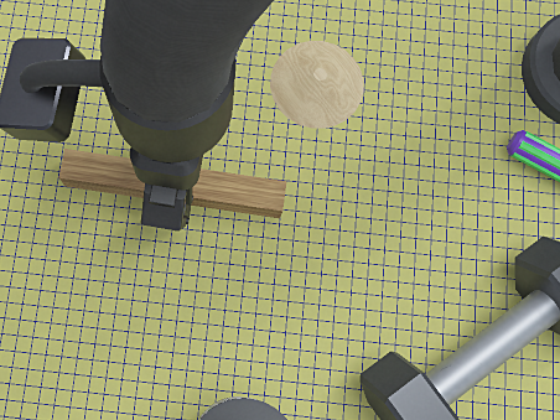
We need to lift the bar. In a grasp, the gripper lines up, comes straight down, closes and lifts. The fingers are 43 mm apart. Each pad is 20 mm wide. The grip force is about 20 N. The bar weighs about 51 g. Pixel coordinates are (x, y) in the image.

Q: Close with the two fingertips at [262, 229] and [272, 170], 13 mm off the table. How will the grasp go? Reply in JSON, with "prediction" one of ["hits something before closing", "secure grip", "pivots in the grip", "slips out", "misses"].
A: {"prediction": "secure grip"}
